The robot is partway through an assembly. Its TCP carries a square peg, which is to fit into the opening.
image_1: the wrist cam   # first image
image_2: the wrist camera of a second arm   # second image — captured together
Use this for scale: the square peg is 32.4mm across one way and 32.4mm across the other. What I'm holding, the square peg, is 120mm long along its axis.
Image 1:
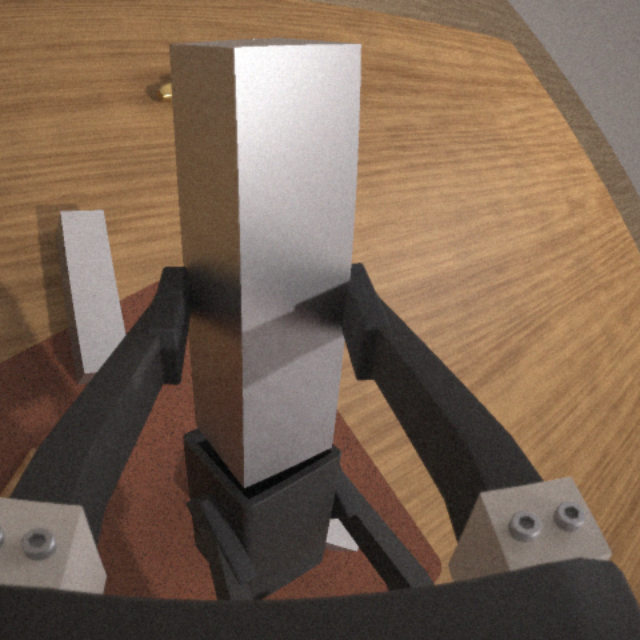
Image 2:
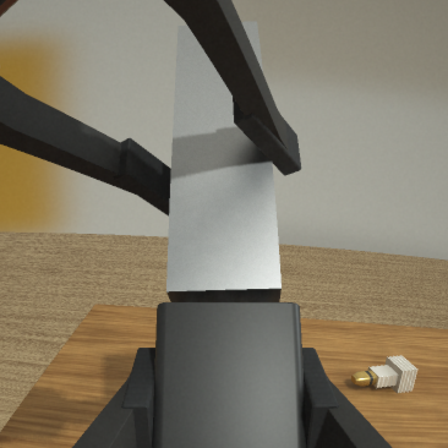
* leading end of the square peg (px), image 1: (262, 436)
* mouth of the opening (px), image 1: (261, 445)
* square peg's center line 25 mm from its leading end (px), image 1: (263, 377)
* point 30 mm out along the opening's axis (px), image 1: (262, 375)
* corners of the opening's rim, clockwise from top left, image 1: (191, 436), (270, 399), (332, 452), (248, 499)
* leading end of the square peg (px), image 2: (226, 309)
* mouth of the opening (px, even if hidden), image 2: (226, 324)
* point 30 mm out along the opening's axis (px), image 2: (225, 238)
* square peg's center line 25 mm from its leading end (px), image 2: (225, 239)
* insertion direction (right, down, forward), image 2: [-0.01, 0.95, -0.32]
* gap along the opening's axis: 5 mm
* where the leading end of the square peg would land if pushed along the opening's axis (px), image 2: (226, 324)
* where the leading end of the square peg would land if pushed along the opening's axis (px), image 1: (262, 446)
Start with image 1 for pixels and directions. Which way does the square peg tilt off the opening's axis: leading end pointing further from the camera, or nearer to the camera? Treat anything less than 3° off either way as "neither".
neither
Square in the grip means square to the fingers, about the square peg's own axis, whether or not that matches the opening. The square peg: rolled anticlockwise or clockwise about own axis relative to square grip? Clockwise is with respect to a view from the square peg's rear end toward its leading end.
anticlockwise
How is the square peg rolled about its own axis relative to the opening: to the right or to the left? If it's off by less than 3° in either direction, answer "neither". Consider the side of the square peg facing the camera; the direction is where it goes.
left
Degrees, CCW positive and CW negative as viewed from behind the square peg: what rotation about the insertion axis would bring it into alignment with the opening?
5°
